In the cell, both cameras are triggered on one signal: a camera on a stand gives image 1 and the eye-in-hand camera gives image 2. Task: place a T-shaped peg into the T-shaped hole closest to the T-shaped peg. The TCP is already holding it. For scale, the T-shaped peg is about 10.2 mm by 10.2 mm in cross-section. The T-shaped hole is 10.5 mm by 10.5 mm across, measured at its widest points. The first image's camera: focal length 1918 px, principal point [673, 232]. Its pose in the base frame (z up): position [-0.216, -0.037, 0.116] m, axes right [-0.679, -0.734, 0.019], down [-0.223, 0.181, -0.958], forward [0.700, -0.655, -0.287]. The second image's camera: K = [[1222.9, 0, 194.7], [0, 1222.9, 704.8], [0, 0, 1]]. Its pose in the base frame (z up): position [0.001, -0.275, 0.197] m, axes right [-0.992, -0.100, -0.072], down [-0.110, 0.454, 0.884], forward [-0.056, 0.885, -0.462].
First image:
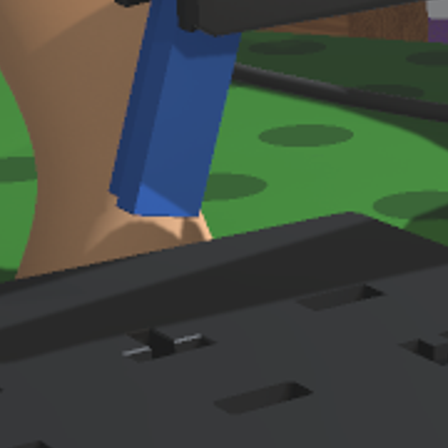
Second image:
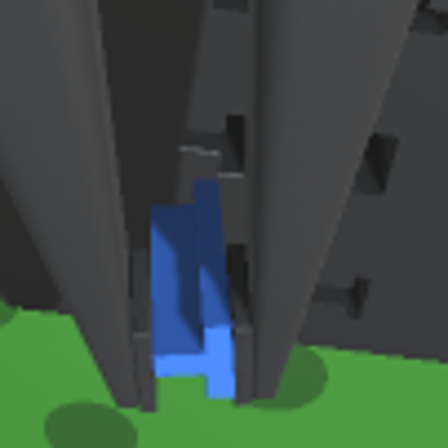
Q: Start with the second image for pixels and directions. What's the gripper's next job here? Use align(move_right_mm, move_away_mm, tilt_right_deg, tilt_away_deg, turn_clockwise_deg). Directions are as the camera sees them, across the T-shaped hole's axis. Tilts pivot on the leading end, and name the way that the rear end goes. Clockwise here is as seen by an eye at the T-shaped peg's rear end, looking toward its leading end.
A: align(3.5, 0.8, -5, 15, 9)
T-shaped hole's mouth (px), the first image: [157, 341]
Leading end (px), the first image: [141, 205]
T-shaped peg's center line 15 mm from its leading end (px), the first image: [167, 91]
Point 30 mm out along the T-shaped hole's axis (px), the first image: [143, 111]
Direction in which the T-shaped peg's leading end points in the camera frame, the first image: [-0.26, 0.95, 0.16]
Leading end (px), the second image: [184, 213]
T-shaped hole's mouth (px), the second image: [214, 143]
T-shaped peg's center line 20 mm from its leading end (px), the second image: [188, 281]
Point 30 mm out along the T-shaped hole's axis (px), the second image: [201, 282]
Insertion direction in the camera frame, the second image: [0.07, -0.88, 0.46]
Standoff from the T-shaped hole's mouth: 17.2 mm
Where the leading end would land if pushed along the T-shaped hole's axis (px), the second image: [193, 136]
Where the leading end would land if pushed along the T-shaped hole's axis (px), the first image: [149, 333]
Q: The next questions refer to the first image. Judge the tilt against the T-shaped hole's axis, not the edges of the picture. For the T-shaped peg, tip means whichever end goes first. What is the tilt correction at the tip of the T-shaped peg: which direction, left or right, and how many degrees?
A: Right, 15°
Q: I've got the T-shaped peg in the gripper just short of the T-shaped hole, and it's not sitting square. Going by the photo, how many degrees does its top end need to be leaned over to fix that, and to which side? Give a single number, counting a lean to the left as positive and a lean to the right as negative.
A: 15°
